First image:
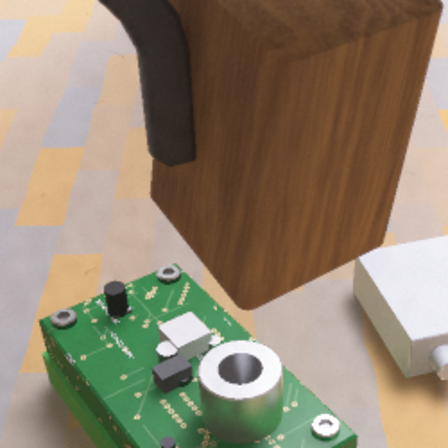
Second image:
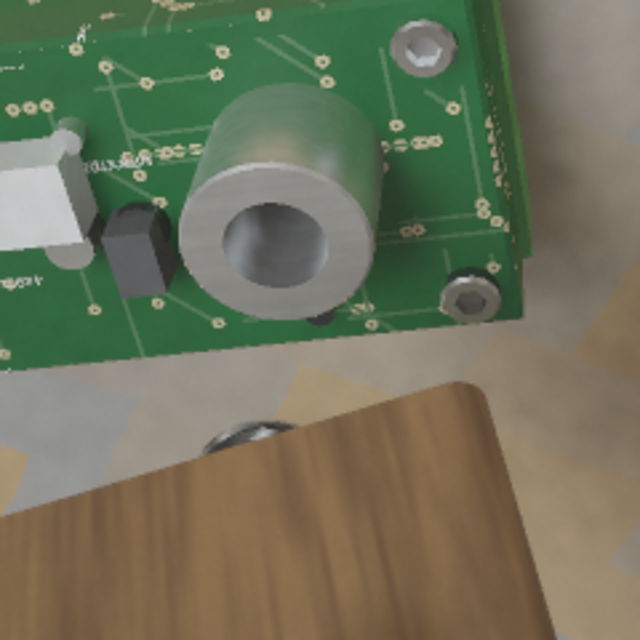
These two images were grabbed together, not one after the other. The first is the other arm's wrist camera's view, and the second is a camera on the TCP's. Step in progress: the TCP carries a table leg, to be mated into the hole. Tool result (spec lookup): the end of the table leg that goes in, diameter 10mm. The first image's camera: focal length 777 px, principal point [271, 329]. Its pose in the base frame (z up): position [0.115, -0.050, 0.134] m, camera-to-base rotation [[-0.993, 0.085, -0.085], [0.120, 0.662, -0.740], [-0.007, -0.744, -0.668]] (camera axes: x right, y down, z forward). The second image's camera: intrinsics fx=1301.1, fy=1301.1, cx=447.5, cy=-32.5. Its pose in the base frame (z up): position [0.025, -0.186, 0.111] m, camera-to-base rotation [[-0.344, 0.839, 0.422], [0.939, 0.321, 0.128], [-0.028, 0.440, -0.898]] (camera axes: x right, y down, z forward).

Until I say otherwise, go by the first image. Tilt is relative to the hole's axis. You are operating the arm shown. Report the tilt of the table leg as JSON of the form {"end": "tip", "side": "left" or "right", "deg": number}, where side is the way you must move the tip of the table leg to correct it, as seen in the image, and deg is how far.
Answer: {"end": "tip", "side": "right", "deg": 7}
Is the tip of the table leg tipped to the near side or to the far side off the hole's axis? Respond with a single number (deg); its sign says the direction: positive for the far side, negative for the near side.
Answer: 14
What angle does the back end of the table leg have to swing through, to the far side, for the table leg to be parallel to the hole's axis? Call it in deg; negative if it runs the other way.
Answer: 14
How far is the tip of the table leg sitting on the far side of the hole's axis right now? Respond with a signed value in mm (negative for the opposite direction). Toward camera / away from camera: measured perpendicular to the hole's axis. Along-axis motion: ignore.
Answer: -2
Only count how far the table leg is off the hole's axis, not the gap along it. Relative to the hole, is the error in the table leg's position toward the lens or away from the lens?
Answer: Toward the lens
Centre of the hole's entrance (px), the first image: [240, 368]
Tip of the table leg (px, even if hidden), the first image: [259, 263]
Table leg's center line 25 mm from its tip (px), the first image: [274, 173]
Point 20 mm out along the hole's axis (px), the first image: [237, 301]
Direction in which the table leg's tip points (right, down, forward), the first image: [-0.12, 0.56, 0.82]
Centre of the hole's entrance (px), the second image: [275, 246]
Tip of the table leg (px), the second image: [257, 464]
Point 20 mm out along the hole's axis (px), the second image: [241, 394]
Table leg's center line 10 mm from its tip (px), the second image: [273, 573]
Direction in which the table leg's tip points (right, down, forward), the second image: [-0.24, -0.42, 0.87]
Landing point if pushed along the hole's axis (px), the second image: [307, 215]
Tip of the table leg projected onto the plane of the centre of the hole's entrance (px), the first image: [261, 372]
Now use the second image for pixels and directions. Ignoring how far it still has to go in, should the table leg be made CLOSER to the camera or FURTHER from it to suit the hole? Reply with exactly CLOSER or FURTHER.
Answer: FURTHER
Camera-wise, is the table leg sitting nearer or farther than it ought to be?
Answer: nearer
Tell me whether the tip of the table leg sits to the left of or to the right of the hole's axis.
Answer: Right
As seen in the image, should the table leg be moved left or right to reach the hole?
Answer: Left
